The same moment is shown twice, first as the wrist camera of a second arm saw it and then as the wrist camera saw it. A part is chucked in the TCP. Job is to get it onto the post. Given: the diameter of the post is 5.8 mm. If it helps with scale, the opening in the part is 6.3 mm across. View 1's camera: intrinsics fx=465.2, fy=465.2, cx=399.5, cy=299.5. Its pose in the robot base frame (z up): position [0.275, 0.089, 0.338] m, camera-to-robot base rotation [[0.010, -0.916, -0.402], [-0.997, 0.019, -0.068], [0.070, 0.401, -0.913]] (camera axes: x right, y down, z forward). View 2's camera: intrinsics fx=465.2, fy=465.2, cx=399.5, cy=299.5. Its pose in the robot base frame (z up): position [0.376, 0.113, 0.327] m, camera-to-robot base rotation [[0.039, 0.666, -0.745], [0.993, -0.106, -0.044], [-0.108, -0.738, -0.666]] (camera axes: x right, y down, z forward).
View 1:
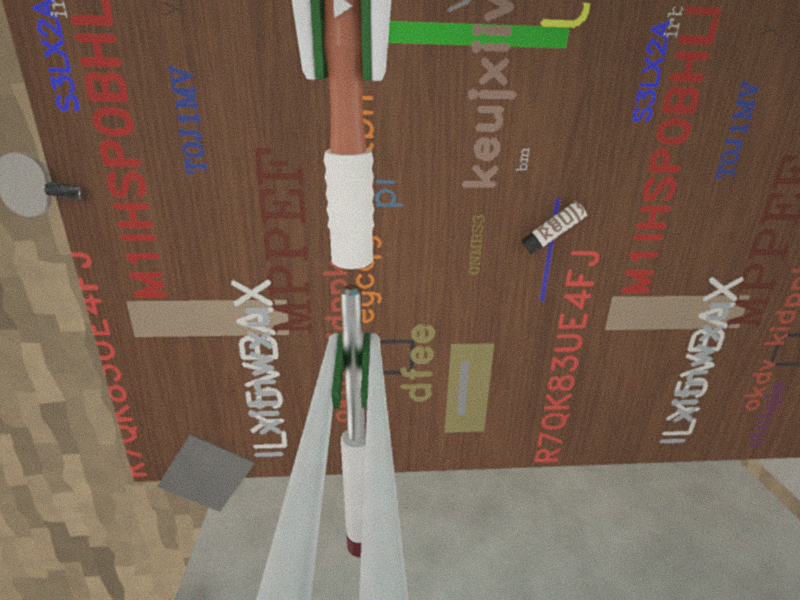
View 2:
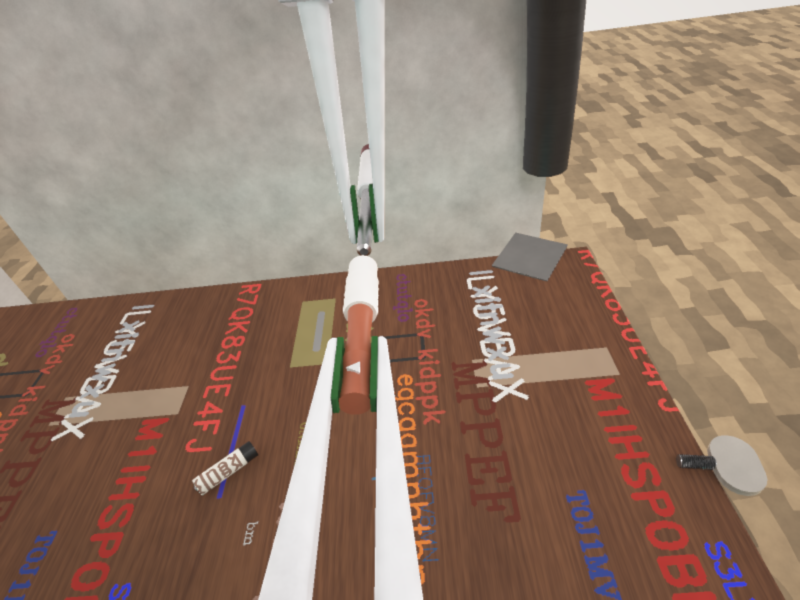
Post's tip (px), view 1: (350, 287)
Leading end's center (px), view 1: (352, 260)
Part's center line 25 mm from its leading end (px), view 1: (348, 166)
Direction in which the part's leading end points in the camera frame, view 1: [-0.02, 0.88, 0.48]
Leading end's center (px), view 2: (363, 267)
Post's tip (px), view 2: (363, 251)
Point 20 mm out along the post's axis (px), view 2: (362, 280)
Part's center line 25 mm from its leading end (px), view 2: (360, 307)
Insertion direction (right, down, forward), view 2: [-0.03, -0.60, 0.80]
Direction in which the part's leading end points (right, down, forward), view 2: [-0.03, -0.60, 0.80]
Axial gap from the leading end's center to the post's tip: 6 mm
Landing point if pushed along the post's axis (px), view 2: (363, 258)
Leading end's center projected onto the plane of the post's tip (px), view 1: (353, 282)
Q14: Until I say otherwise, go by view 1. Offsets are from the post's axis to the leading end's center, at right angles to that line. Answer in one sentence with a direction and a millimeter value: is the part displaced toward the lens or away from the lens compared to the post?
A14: It is displaced 3 mm away from the lens.
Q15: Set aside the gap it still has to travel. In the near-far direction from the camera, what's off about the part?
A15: It's too far from the camera.
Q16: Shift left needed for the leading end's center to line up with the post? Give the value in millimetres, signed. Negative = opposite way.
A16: +1
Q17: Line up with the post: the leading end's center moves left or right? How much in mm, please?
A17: 1 mm left
